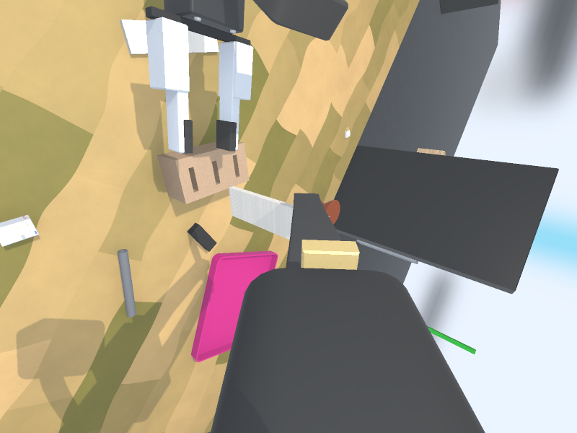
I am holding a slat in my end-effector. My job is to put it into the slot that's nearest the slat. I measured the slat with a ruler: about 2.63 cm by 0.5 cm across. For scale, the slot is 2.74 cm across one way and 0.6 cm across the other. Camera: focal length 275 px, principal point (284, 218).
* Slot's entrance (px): (193, 179)
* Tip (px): (232, 200)
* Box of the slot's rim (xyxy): [188, 166, 198, 192]
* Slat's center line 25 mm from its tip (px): (251, 207)
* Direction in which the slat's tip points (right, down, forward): [-0.74, -0.27, 0.61]
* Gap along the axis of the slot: 79.6 mm
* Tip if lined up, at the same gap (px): (240, 196)
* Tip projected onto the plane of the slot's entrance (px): (186, 183)
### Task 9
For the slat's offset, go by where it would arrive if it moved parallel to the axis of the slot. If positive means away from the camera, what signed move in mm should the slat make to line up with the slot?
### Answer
+6.4 mm
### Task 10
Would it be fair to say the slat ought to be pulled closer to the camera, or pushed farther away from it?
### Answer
pushed
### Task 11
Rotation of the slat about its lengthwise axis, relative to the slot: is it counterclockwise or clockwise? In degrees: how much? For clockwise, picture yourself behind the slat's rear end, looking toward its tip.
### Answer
4 degrees clockwise
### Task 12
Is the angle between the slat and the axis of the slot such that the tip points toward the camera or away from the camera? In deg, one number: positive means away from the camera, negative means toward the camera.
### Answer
-1
